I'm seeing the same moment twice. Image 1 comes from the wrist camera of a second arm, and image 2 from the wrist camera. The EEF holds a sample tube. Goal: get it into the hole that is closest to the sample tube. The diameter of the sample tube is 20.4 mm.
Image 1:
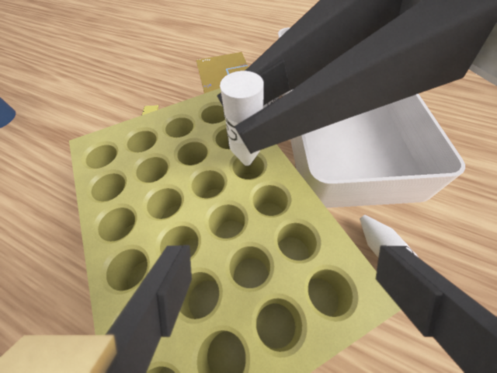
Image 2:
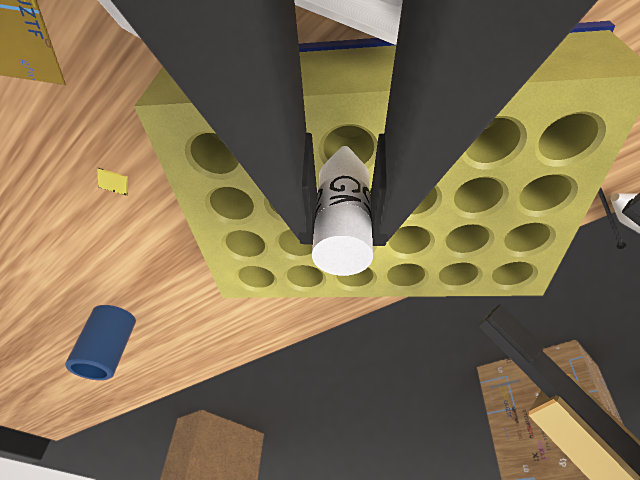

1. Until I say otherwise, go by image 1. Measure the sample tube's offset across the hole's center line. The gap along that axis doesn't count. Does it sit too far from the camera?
Yes.
